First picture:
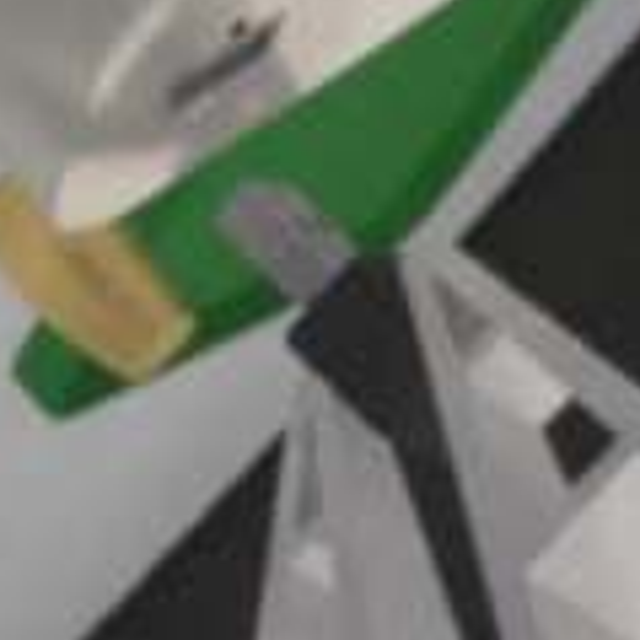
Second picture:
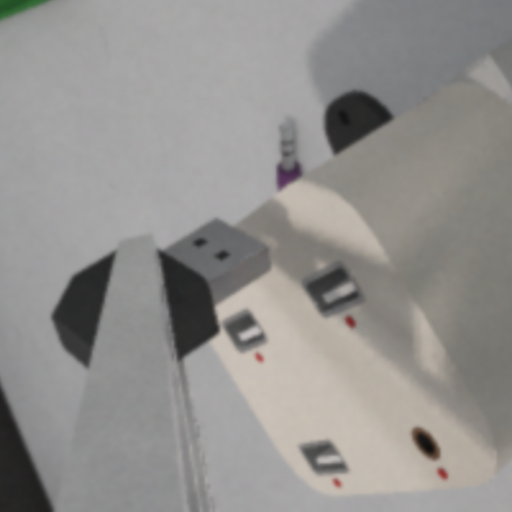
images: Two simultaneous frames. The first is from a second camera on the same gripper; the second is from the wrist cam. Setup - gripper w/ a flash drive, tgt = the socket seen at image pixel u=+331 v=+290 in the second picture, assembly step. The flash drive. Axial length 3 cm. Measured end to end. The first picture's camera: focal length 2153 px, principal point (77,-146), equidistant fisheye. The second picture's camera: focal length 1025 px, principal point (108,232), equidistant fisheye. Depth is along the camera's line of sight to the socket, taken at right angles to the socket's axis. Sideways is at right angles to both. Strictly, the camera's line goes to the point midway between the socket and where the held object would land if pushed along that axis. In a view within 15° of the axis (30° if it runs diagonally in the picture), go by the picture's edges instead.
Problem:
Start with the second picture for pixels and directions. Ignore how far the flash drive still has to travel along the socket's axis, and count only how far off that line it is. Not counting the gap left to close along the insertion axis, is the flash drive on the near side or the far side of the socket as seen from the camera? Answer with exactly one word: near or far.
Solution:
far
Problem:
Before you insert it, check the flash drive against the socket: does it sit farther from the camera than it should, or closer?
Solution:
Farther
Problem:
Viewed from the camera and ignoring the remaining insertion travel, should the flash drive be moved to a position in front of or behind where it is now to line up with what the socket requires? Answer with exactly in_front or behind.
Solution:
in_front
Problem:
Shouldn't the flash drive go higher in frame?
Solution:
No
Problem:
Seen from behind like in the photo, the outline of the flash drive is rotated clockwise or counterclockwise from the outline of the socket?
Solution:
clockwise
